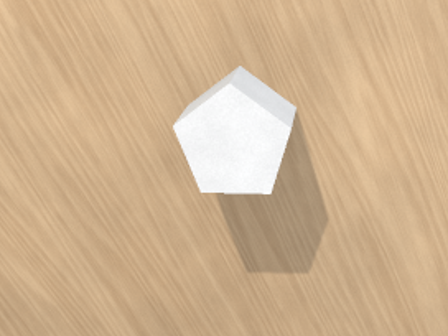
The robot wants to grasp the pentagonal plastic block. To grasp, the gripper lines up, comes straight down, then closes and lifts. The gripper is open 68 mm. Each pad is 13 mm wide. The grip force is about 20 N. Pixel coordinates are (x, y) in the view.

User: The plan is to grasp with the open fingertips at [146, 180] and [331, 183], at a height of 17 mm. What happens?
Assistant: It's held firmly, and lifts cleanly.
